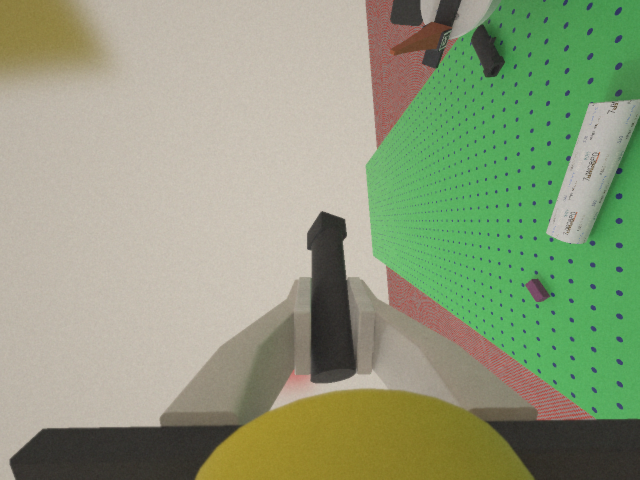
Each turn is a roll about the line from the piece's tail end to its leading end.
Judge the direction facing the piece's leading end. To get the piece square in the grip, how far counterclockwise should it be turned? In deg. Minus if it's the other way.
-24
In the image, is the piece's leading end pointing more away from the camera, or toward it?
away
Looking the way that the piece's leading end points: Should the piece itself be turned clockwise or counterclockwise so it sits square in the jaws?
counterclockwise
